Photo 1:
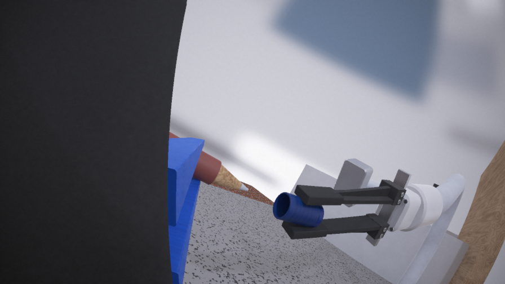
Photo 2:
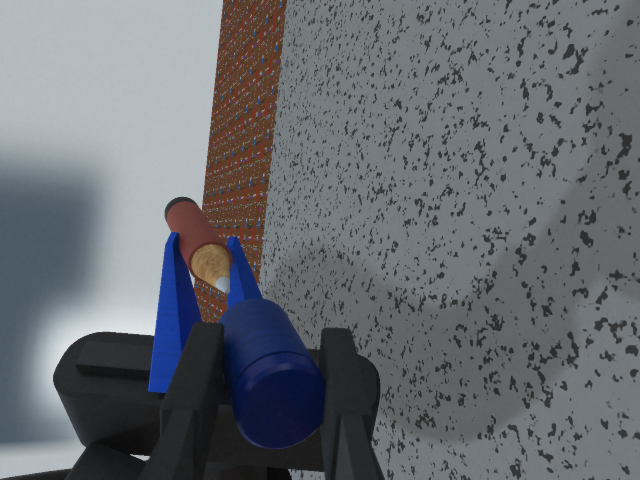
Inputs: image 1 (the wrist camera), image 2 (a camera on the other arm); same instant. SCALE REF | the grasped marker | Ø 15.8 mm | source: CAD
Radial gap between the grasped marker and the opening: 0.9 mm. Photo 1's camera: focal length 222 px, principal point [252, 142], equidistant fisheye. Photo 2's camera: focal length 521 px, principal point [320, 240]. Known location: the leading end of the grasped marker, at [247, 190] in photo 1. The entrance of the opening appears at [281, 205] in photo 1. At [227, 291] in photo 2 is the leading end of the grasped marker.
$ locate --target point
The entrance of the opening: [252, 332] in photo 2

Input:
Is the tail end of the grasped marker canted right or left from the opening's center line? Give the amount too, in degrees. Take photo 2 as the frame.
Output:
left, 4°
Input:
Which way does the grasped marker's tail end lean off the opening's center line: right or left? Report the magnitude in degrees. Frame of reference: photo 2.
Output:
left, 4°
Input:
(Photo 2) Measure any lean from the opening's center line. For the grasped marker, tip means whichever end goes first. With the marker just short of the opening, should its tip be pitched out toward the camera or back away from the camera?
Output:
Out toward the camera
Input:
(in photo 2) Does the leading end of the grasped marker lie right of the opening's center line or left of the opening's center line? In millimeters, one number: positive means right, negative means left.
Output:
-2.4
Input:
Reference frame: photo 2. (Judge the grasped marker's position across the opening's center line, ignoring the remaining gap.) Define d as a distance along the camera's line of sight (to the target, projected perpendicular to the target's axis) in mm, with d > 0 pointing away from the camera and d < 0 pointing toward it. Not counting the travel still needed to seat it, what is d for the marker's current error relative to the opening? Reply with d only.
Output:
-1.1
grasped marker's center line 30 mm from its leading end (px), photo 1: [206, 168]
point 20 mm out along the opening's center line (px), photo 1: [258, 197]
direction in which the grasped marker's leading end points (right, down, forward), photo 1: [0.79, 0.49, 0.37]
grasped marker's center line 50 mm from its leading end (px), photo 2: [197, 239]
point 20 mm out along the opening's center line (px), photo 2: [240, 303]
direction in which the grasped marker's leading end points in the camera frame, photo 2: [0.39, 0.33, -0.86]
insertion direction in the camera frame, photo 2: [0.30, 0.28, -0.91]
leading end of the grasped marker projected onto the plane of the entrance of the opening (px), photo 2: [243, 332]
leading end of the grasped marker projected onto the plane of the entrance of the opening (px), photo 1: [283, 202]
